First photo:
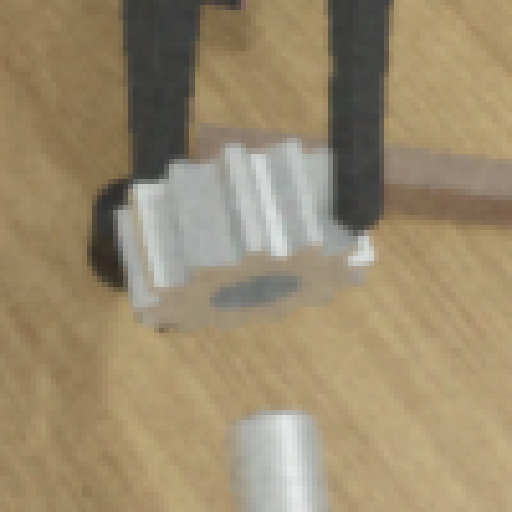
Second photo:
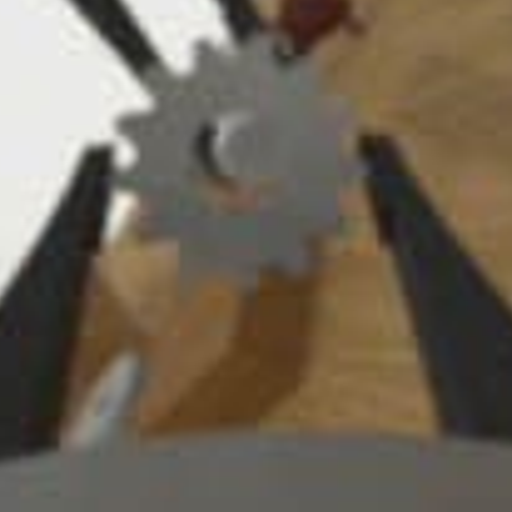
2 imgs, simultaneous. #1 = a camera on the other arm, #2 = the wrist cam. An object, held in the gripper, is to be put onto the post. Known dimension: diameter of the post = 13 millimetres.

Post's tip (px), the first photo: [270, 420]
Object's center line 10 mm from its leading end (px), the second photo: [237, 160]
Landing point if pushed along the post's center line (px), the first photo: [271, 412]
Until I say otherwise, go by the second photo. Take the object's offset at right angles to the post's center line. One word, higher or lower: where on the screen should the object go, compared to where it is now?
lower
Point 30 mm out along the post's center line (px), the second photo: [256, 190]
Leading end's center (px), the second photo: [237, 155]
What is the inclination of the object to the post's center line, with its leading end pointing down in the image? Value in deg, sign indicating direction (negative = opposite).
7
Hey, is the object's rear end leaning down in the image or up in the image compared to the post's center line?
Up
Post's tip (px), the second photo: [255, 151]
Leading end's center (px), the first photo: [255, 292]
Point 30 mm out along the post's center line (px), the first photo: [244, 226]
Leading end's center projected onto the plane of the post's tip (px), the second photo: [239, 135]
